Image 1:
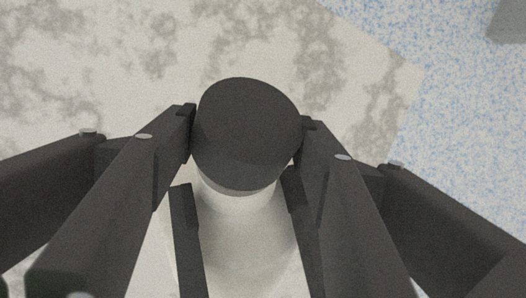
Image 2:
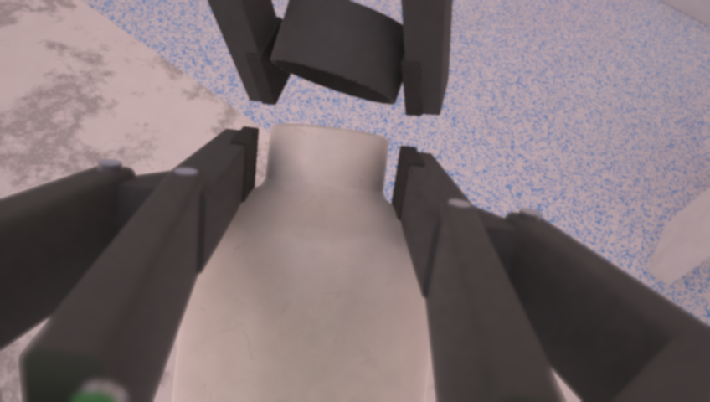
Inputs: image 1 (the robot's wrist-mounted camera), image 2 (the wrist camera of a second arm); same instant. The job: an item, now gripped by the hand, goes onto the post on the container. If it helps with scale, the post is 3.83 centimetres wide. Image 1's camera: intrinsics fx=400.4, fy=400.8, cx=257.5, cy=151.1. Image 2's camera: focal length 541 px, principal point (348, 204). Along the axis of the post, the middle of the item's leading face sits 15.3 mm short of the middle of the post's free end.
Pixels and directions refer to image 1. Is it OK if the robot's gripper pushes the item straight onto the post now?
No. Swing the item's back end 12.0 degrees left, pivoting on its leading end. Shift the item 3 mm farther from the camera. Then guide it straight on.
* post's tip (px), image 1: (237, 160)
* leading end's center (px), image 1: (239, 147)
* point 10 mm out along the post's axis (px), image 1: (239, 148)
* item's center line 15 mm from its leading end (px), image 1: (249, 126)
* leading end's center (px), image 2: (333, 82)
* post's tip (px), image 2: (330, 132)
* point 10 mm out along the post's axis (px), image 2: (334, 101)
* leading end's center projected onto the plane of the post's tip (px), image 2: (327, 131)
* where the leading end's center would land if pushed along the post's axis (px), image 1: (237, 166)
